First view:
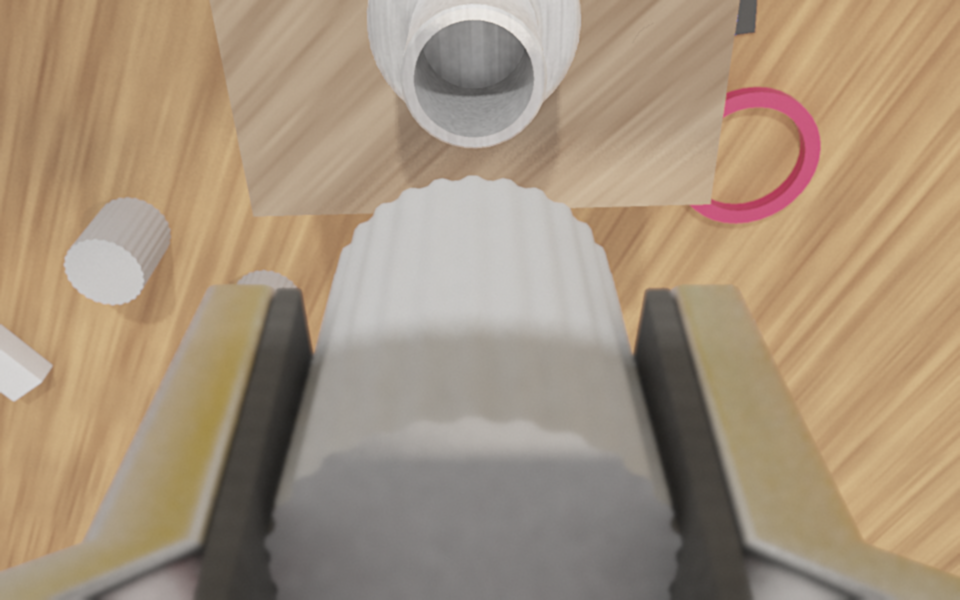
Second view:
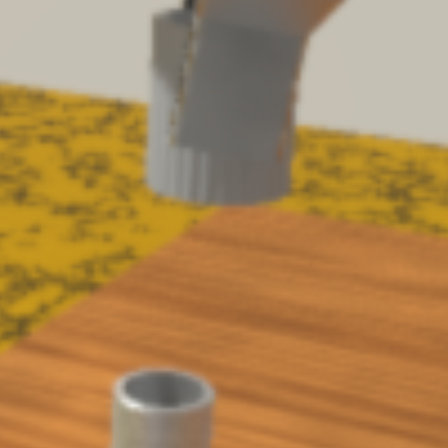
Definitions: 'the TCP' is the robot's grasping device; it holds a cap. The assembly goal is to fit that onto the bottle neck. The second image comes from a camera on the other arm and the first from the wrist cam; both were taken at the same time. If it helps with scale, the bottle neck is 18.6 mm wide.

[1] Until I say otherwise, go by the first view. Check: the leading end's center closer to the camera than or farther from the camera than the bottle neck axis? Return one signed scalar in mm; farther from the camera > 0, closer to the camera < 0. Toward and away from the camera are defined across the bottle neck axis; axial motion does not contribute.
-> +7.4
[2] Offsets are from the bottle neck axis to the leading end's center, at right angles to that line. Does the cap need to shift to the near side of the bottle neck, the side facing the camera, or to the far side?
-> near
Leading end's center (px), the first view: (473, 303)
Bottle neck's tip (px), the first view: (473, 80)
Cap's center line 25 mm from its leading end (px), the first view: (473, 513)
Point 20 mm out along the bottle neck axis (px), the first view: (474, 144)
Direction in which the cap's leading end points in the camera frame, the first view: [0.00, -0.56, 0.83]
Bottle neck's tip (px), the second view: (164, 388)
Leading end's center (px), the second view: (217, 185)
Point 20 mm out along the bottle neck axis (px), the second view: (169, 286)
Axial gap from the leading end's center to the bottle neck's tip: 39.2 mm
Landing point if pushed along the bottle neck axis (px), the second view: (204, 390)
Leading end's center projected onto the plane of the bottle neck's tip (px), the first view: (473, 136)
